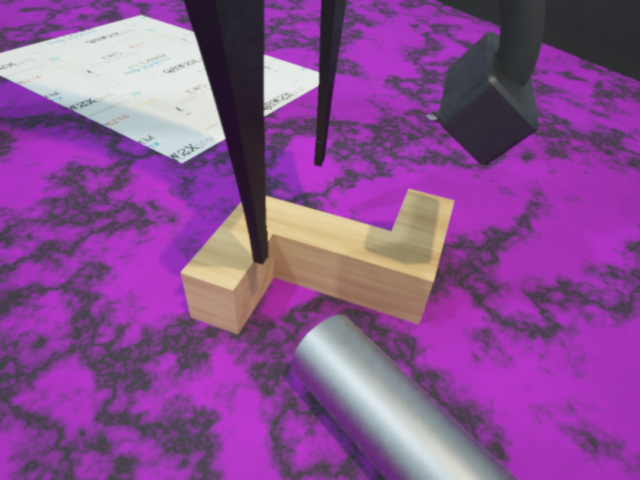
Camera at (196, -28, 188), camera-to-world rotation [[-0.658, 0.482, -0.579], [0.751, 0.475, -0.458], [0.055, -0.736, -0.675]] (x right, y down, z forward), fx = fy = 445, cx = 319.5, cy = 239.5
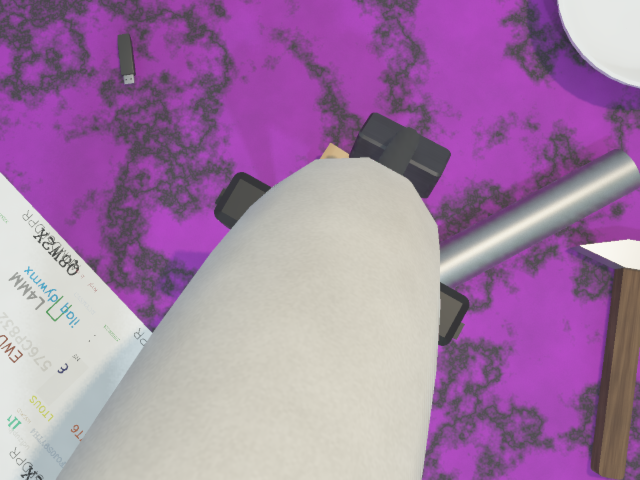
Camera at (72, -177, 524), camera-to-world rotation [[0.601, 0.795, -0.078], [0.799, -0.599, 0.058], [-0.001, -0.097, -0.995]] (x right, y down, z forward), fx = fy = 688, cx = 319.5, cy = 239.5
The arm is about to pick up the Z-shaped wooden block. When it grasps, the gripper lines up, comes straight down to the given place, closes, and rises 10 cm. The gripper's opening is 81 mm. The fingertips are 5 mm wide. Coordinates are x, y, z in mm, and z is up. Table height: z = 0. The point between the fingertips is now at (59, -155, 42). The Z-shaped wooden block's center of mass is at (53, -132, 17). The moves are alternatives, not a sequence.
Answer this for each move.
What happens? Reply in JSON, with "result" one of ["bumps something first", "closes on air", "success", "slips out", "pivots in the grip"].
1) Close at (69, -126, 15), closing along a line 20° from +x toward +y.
{"result": "success"}
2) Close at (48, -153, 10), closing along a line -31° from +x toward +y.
{"result": "bumps something first"}
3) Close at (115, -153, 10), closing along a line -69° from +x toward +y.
{"result": "success"}
